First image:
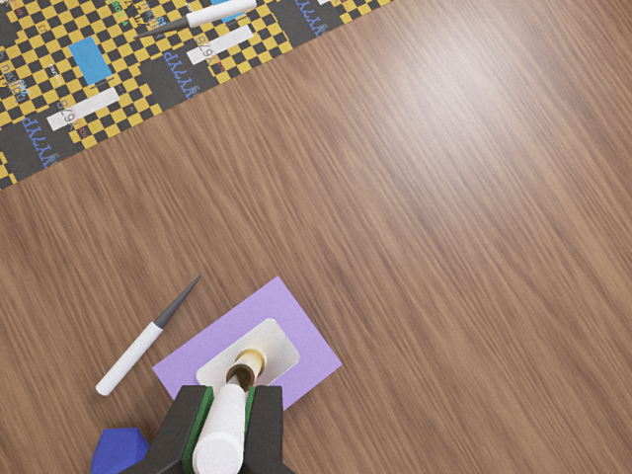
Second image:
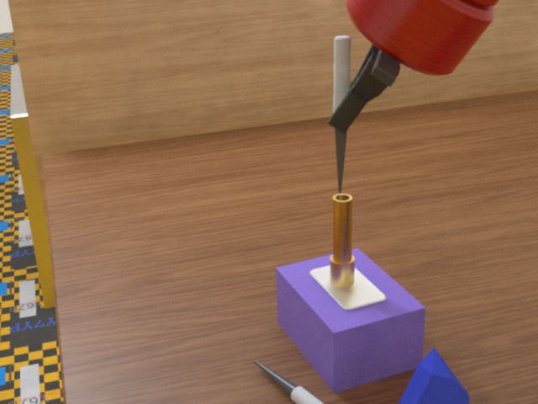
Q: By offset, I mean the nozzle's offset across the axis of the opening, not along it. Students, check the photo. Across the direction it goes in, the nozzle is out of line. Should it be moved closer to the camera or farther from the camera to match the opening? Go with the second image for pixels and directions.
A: Farther
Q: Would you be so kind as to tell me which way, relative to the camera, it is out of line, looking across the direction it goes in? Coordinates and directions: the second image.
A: Toward the camera
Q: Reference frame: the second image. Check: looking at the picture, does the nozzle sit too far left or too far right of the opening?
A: Too far left
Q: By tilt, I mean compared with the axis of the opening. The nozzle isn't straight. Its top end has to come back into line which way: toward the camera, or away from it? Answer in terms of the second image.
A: toward
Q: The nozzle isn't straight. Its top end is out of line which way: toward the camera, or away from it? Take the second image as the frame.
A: away
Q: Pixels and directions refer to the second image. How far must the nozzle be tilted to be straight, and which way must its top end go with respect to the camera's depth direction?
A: 5 degrees, top end toward the camera
